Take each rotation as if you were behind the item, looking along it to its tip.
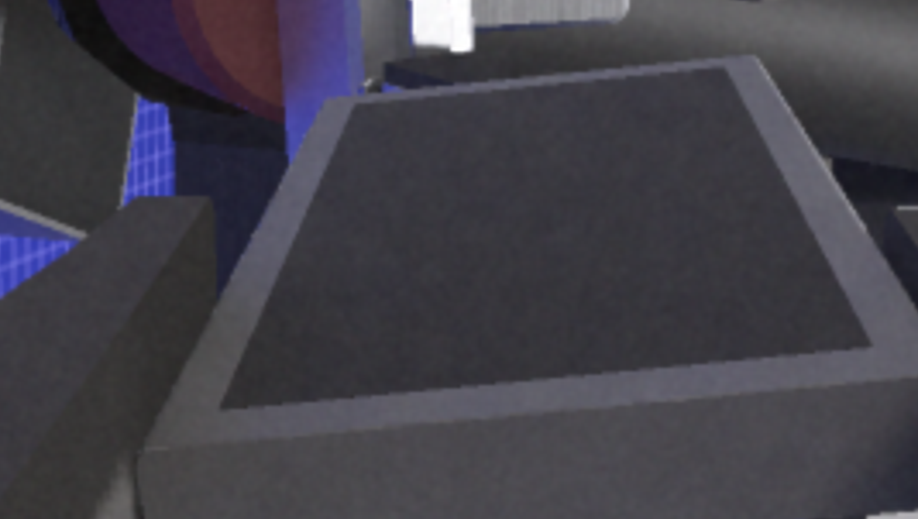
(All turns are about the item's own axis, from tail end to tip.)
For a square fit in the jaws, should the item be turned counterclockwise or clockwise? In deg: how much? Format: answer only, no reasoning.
clockwise, 7°
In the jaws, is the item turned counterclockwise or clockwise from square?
counterclockwise
